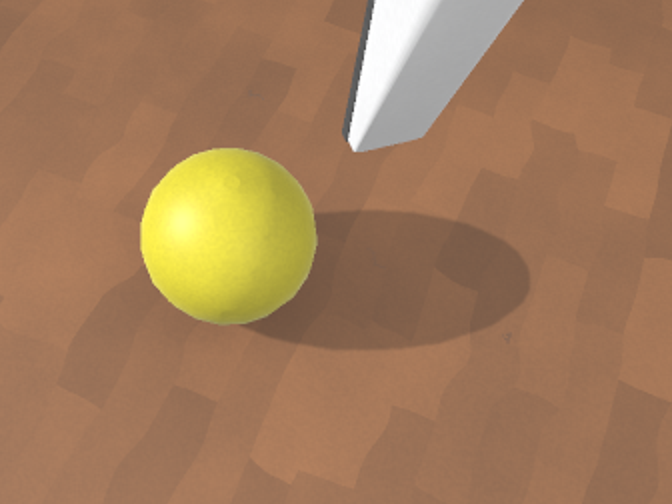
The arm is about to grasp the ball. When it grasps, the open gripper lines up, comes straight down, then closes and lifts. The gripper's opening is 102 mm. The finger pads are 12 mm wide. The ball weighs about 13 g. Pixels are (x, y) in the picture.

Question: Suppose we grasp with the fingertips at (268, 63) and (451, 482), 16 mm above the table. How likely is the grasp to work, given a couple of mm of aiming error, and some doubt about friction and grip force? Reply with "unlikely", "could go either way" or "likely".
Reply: unlikely
